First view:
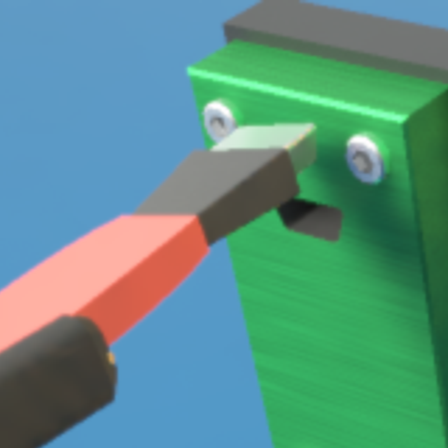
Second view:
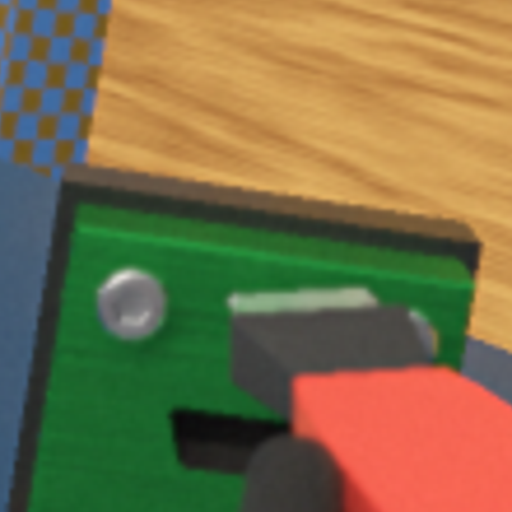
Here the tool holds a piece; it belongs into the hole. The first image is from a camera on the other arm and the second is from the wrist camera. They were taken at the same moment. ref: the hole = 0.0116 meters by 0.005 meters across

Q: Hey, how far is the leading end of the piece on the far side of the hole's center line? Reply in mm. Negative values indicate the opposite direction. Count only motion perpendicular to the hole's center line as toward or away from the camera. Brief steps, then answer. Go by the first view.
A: The first view: tip at [283, 143], hole at [308, 217]
The second view: tip at [297, 318], hole at [235, 445]
Let g be the gap along the axis, d the offset away from the first view's camera, and s the offset downward in the first view
s ≈ -8.5 mm
In the first view it looks -2.6 mm out along the axis: 0.77 g + 0.64 d + 0.02 s = -2.6
In the second view it looks 6.4 mm across the axis (right is positive): -0.96 d + 0.27 s = 6.4
Solving: g = 4.4 mm, d = -9.1 mm
Answer: -9.1

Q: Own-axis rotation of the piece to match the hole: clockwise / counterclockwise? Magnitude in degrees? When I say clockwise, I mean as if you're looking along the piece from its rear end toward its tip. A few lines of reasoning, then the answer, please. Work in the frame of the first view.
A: Across its tip, its midline runs from [278, 125] to [289, 160]
Matched to the hole, that would run from [280, 125] to [286, 160]
So it's rolled about 10° counterclockwise
Answer: Clockwise, 10°

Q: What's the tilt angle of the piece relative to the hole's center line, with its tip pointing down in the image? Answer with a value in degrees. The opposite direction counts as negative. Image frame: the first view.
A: -3

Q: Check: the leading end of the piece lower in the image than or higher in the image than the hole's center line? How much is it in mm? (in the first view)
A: Higher, 8.5 mm

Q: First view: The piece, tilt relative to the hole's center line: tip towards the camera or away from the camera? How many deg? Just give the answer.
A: Away, 7°

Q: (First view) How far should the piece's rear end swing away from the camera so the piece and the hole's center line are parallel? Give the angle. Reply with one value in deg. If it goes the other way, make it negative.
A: +7
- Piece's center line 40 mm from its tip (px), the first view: [67, 309]
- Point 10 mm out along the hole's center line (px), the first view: [255, 255]
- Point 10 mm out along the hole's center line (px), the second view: [242, 486]
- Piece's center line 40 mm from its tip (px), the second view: [438, 480]
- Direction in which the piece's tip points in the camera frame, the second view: [-0.24, -0.11, 0.96]
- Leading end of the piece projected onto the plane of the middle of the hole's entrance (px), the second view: [293, 304]
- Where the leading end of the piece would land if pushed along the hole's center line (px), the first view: [307, 127]

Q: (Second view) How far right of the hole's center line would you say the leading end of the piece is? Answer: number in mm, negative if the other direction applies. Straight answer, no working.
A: +7.1

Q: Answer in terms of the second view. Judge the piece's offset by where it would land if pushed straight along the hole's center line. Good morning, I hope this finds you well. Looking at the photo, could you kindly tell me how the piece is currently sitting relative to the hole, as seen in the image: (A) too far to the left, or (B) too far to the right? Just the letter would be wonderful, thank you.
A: B
